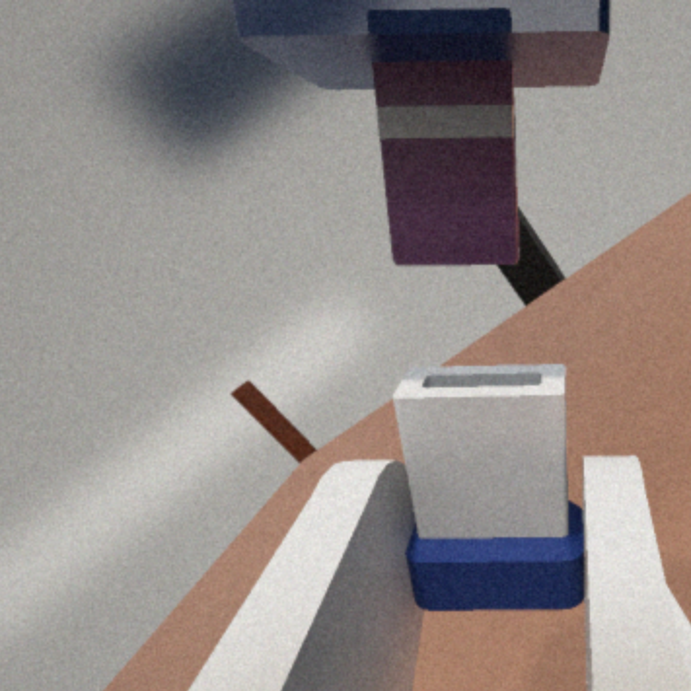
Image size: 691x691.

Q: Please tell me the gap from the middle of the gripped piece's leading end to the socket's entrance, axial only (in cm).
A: 1.0 cm
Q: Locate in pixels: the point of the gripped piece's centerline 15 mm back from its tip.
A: [442, 40]
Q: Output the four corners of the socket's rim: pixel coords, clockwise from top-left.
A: [426, 375], [542, 372], [541, 385], [420, 388]
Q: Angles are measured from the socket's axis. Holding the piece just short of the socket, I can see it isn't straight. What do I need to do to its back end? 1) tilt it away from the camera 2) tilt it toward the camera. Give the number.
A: 2
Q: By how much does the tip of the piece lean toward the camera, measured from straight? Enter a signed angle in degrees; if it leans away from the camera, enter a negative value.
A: 9°
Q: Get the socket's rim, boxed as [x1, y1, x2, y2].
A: [420, 372, 542, 388]
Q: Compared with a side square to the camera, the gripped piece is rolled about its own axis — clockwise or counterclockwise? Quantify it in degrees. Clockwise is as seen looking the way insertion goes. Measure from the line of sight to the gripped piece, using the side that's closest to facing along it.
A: clockwise, 10°
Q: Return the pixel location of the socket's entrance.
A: [482, 380]
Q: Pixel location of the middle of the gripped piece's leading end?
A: [457, 264]
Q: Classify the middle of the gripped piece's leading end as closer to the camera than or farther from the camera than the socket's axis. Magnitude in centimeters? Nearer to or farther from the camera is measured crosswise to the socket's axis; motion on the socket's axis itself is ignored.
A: farther, 0.1 cm
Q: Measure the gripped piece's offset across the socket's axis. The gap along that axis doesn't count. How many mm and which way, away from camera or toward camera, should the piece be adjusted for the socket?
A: 1 mm toward the camera.
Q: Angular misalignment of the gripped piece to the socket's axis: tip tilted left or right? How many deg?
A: left, 2°
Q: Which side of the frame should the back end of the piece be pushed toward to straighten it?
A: Left
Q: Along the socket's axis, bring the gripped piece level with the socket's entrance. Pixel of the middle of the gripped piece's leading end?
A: [469, 376]
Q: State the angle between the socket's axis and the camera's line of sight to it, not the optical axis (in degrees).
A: 68°
